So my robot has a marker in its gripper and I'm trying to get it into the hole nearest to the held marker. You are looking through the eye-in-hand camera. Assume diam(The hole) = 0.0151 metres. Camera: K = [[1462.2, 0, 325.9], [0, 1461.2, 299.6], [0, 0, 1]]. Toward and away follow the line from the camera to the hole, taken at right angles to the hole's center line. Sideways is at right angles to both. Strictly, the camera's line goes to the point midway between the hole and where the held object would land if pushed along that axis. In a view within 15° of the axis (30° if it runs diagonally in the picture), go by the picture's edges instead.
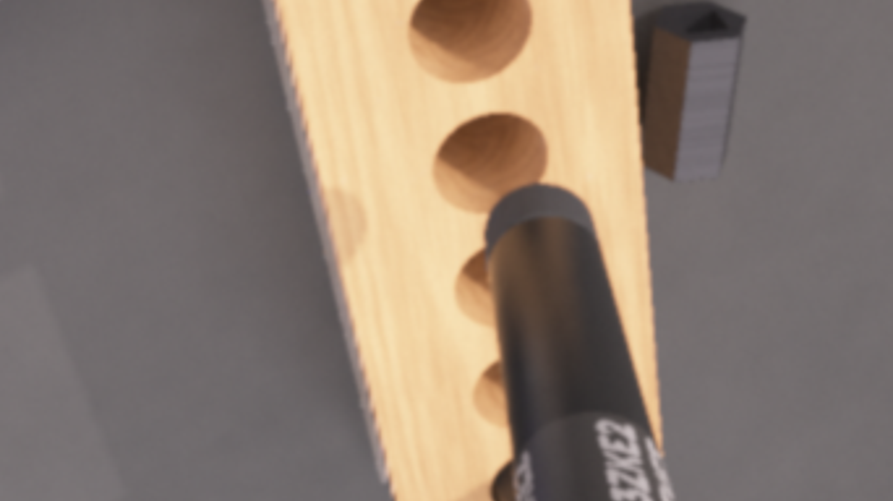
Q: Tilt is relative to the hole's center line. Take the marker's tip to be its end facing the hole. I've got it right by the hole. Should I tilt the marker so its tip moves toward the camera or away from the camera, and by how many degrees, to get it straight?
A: Tip toward the camera, 12.2°

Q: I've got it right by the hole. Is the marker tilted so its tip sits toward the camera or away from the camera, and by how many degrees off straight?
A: Tip away from the camera, 12.2°

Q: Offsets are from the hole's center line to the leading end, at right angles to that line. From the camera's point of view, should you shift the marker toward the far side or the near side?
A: The far side

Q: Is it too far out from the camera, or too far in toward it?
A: Too far in toward the camera, 4 mm.

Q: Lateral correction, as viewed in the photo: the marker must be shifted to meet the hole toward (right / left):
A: Left

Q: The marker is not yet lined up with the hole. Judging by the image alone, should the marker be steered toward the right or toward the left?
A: Toward the left

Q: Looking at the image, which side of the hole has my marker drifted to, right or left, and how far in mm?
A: Right, 2 mm

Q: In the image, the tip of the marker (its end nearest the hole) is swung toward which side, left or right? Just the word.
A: right
